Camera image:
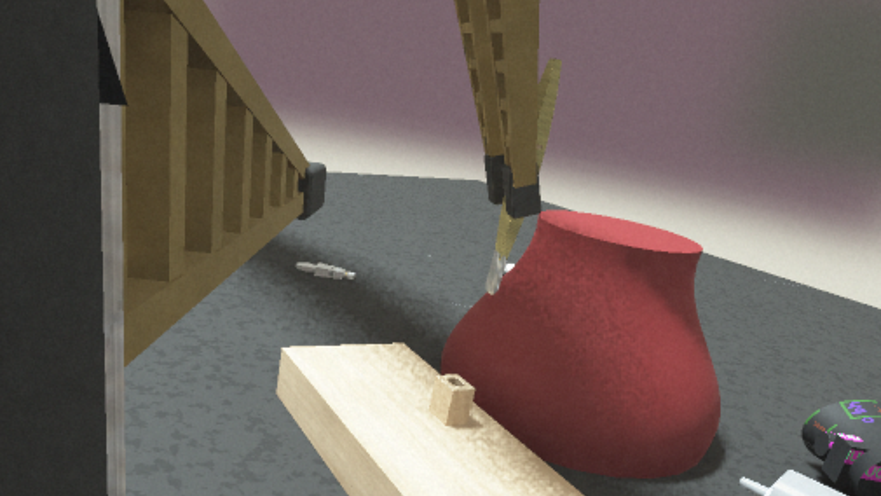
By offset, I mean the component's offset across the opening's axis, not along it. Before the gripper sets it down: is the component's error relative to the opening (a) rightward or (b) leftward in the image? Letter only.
a

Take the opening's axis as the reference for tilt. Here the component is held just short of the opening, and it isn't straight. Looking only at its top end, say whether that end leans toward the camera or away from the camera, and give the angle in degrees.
Away from the camera, 2°

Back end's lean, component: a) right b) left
a

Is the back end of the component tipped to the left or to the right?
right

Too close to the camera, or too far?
Too far.

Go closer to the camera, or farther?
Closer.
